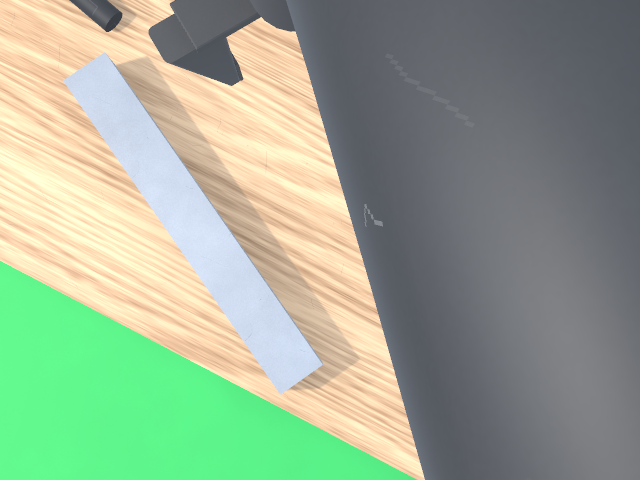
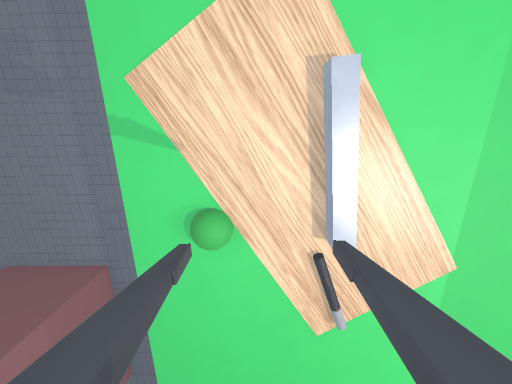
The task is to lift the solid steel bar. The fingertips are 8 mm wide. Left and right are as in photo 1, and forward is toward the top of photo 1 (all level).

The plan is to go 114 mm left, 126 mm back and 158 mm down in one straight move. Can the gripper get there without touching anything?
No.
